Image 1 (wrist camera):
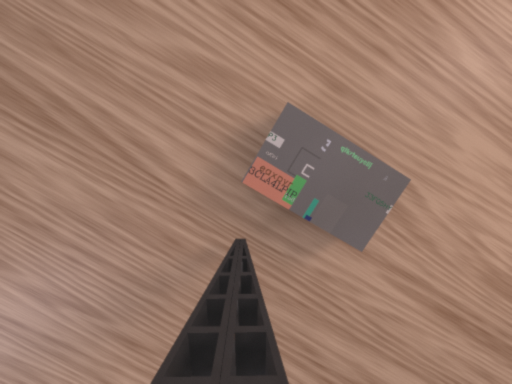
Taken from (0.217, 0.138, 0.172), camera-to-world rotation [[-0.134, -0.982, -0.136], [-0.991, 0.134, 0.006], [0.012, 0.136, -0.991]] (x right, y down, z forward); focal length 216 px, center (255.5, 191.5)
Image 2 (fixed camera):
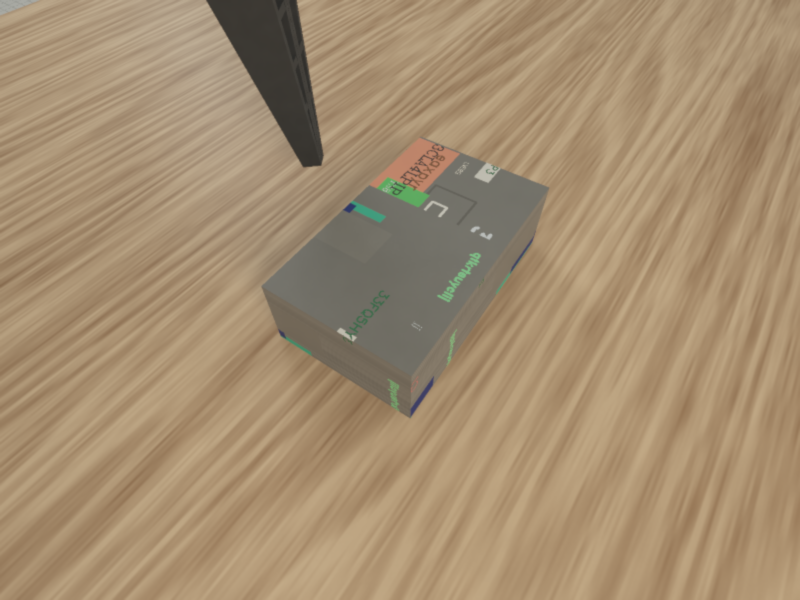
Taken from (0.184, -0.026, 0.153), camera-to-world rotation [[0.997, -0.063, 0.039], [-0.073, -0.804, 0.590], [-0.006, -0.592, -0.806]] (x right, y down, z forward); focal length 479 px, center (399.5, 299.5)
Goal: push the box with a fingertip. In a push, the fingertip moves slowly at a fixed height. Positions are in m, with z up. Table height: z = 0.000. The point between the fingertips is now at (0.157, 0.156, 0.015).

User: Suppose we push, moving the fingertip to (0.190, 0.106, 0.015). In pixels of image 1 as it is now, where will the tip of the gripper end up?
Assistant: (302, 192)

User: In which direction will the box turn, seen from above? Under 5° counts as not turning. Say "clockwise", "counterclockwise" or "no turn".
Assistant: no turn
